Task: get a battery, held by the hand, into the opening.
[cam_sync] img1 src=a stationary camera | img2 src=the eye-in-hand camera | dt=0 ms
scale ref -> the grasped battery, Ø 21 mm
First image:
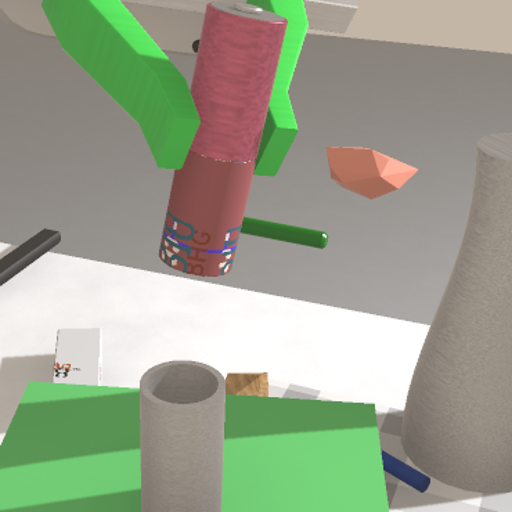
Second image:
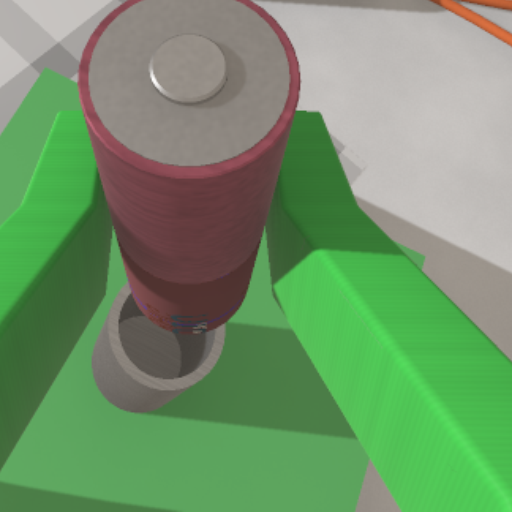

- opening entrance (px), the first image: (182, 383)
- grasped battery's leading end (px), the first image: (195, 261)
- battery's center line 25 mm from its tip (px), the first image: (212, 178)
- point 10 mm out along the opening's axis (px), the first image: (183, 355)
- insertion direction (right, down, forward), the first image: [-0.01, 0.90, 0.45]
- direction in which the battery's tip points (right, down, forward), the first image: [-0.19, 0.90, 0.39]
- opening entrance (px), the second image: (167, 326)
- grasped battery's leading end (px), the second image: (189, 271)
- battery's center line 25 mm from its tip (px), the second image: (188, 225)
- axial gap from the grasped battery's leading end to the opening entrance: 41 mm
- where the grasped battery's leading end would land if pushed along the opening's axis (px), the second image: (154, 319)
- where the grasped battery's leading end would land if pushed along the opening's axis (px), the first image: (193, 384)
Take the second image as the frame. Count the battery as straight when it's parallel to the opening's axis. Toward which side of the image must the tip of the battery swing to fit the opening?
Left
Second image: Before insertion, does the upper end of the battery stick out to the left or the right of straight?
left
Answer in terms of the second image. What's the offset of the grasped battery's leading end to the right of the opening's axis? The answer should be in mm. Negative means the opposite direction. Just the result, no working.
-3
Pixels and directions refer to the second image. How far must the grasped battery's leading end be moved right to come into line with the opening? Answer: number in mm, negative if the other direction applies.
3
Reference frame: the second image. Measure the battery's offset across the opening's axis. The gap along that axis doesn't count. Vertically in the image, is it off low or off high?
High
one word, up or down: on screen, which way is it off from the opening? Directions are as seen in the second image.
up
